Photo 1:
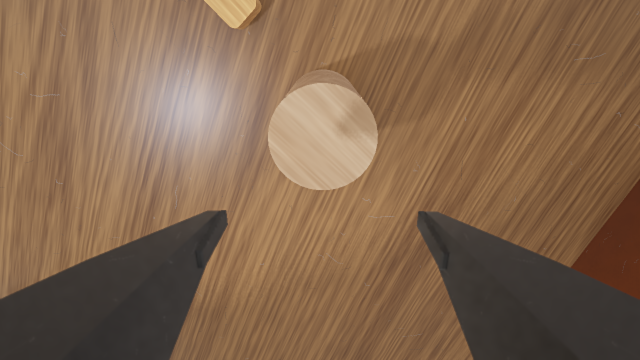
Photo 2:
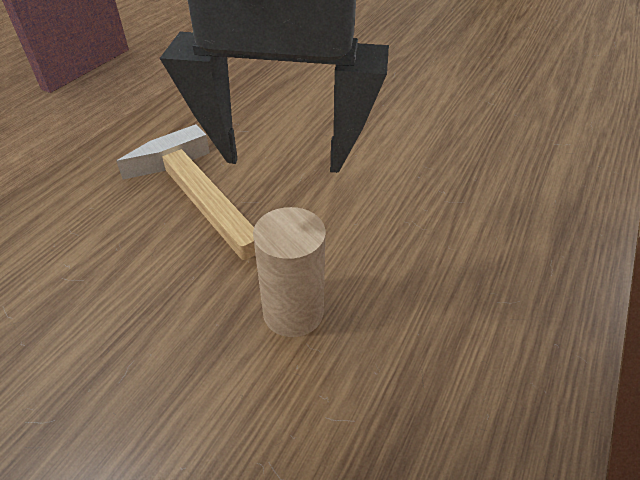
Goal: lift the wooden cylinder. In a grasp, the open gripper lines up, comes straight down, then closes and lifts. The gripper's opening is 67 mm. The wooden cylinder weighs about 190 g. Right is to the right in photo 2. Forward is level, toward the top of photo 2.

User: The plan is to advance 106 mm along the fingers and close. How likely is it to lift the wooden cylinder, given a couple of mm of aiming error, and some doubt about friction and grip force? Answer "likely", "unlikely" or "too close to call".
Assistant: likely
